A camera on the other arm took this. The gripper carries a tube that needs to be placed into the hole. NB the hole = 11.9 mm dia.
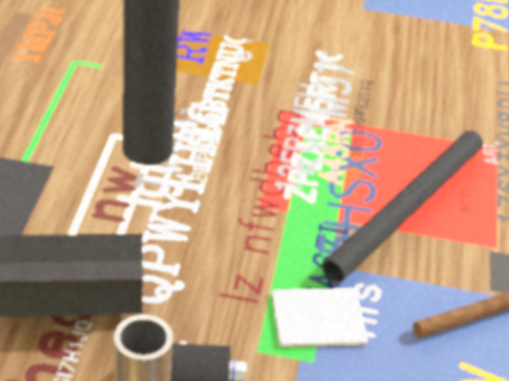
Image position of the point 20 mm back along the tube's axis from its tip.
(149, 73)
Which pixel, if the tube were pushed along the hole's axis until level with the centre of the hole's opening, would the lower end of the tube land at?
(143, 337)
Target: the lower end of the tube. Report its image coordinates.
(147, 149)
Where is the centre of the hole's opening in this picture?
(143, 336)
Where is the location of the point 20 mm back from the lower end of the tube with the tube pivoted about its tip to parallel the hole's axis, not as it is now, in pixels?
(149, 73)
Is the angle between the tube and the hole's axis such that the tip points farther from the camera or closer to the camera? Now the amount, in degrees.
0°
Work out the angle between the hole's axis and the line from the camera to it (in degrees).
41
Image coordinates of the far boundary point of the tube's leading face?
(148, 133)
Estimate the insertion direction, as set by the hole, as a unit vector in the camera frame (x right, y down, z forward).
[-0.06, 0.75, 0.65]
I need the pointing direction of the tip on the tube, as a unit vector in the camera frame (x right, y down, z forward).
[-0.06, 0.75, 0.66]
